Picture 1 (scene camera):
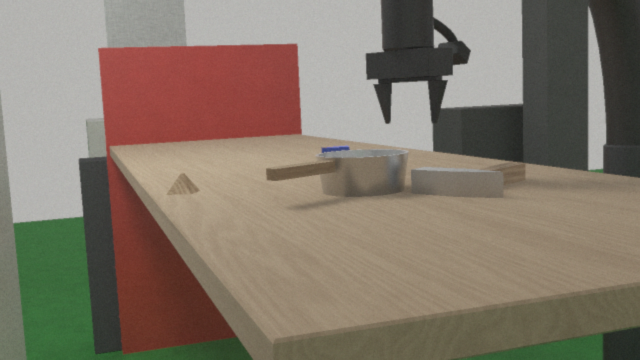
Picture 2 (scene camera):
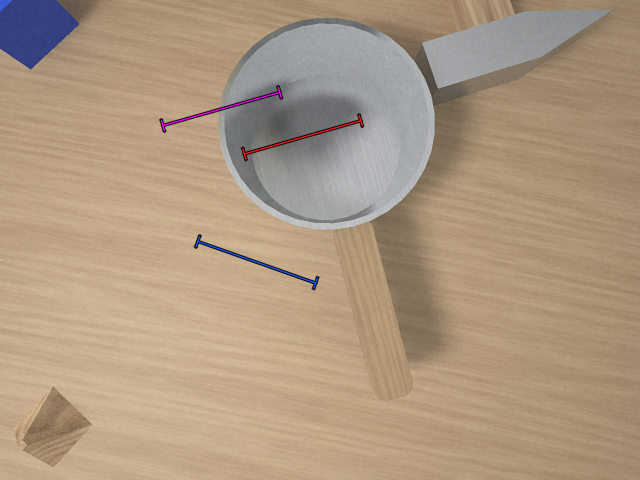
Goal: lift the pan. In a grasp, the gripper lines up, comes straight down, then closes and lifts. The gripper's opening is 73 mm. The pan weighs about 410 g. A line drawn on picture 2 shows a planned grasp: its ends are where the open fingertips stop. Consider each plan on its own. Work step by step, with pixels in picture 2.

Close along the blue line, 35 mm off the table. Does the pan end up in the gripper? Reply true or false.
Open fingertips: (197, 241) and (315, 283)
Way in: clear.
Between the pads: nothing. They close 24 mm to the side of it.
Answer: false

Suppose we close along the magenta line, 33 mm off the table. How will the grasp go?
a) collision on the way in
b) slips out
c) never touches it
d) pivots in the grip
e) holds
Open fingertips: (162, 125) and (279, 92)
Way in: clear.
The fingers overlap it by 16 mm from their tips.
Width at the pads: 9 mm
Once gripped, the pads press on it about 30° from head-on.
Weight: about 410 g
Center of mass: (328, 149), 61 mm horizontally from the middle of where it's gripped
That's more twist than the pads can resist.
Answer: d
